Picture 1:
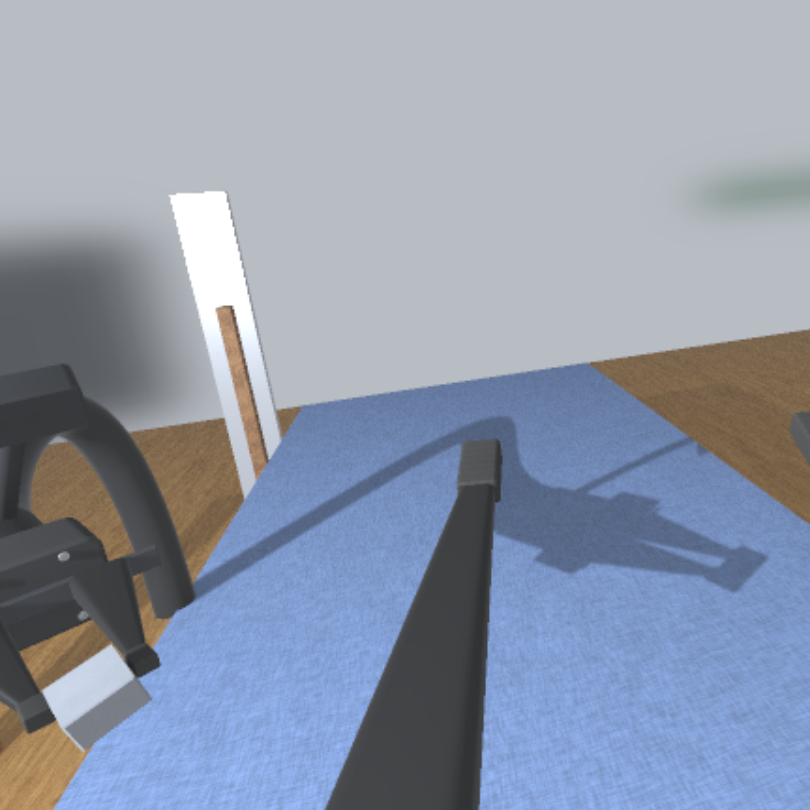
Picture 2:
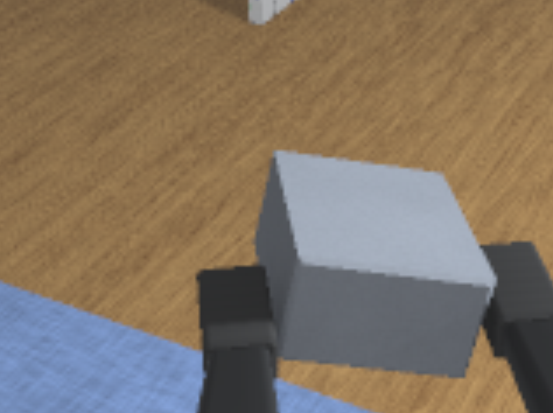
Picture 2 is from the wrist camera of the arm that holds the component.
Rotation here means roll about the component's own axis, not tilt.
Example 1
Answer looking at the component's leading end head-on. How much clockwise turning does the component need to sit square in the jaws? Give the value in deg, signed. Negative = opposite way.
14

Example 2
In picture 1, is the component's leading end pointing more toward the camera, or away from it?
Toward

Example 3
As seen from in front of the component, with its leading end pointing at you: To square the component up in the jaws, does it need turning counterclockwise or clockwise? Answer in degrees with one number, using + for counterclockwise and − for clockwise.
-14

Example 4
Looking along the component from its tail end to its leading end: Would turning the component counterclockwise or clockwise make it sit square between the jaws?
Counterclockwise

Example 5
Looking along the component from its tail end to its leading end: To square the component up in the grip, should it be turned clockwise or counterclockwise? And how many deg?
Counterclockwise, 14°
